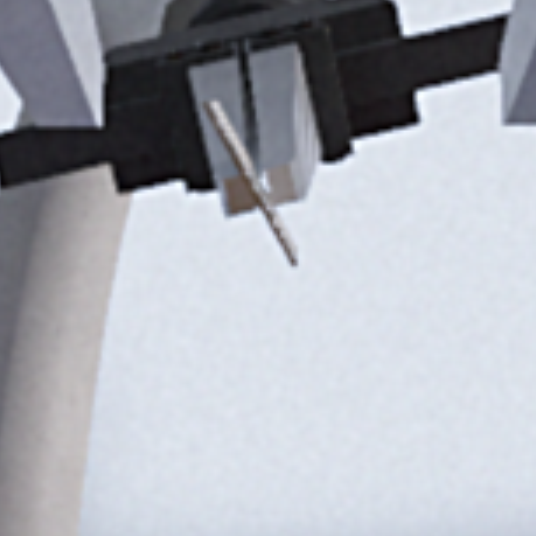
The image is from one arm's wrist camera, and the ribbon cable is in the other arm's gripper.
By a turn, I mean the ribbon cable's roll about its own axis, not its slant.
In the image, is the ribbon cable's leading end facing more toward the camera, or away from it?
Toward
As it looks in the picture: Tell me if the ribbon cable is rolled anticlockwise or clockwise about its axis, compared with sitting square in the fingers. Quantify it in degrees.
Anticlockwise, 16°
